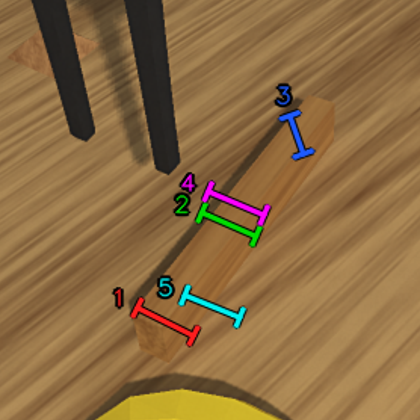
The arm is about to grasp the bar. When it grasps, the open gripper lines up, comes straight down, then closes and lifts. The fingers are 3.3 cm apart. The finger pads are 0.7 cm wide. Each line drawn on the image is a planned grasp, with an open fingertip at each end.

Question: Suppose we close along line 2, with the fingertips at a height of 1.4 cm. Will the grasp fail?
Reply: No.
